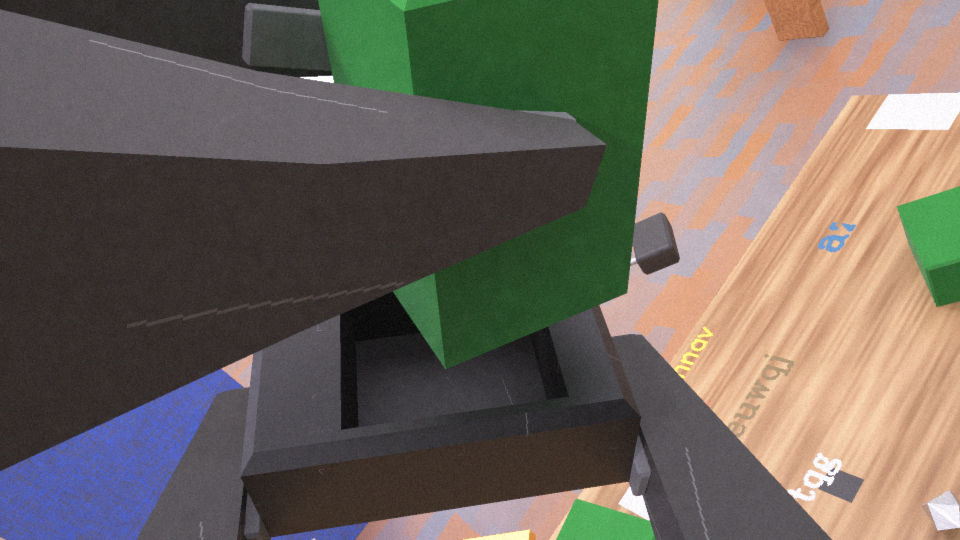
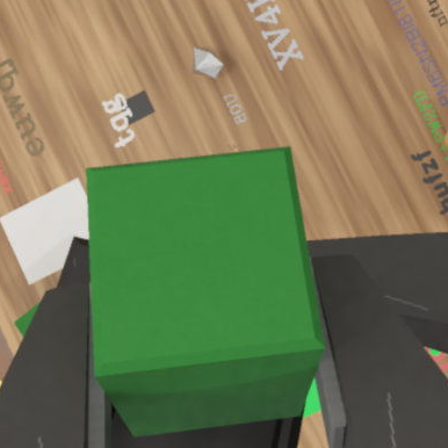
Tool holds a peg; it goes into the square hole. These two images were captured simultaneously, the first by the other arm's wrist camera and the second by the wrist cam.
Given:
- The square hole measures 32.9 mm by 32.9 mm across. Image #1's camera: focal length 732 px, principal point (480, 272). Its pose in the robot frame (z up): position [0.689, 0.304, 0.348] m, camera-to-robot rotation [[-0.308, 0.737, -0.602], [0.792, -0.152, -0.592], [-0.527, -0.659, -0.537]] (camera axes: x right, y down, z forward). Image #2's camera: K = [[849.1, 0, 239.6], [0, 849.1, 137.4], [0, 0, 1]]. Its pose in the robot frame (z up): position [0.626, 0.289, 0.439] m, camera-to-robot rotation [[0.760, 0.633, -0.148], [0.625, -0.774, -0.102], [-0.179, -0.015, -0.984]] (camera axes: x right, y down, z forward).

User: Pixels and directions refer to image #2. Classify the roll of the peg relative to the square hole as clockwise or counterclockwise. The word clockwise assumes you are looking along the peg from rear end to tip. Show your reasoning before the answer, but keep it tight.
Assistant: Across its tip, its midline runs from (136, 354) to (280, 336)
Matched to the square hole, that would run from (139, 329) to (280, 361)
So it's rolled about 20° counterclockwise
=> Counterclockwise
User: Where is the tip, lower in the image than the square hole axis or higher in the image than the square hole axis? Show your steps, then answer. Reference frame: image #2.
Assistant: Tip at (209, 345), square hole at (197, 399)
Gap along the axis ≈ 9.9 mm
Pushed straight in, it lands at (207, 358)
Its miss has a component of 41.1 px up in the image
Scale that way ≈ 5.35 px/mm
Offset = 41.1 / 5.35 = 7.7 mm
=> Higher
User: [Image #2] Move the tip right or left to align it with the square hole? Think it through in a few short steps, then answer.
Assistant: Tip at (209, 345), square hole at (197, 399)
Gap along the axis ≈ 9.9 mm
Pushed straight in, it lands at (207, 358)
Its miss has a component of 8.9 px right
Scale that way ≈ 5.26 px/mm
Offset = 8.9 / 5.26 = 1.7 mm
=> Left
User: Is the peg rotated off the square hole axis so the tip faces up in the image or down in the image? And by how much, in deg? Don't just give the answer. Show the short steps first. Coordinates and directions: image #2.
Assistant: Tip at (209, 345)
30 mm back along its center line: (203, 294)
If it were straight, that would be at (215, 297)
The difference has a component of 2.6 px up in the image
At about 6.46 px/mm, that's 2.6 / 6.46 = 0.4 mm
Its rear end leans asin(0.4 / 30) = 1° that way, so its tip points down in the image
=> Down, 1°
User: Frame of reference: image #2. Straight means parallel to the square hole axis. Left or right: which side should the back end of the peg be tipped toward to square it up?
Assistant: Right
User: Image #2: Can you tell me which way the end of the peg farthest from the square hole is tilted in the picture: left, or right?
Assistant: Left
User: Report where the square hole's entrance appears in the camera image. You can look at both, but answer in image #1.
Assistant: (443, 329)
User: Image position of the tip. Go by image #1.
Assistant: (490, 277)
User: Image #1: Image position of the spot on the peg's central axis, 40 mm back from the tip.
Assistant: (476, 14)
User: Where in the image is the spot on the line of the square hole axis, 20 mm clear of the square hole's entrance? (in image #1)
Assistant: (433, 233)
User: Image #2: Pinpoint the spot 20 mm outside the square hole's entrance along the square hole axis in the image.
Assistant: (199, 376)
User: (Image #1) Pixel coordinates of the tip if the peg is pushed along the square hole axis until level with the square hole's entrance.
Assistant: (492, 322)
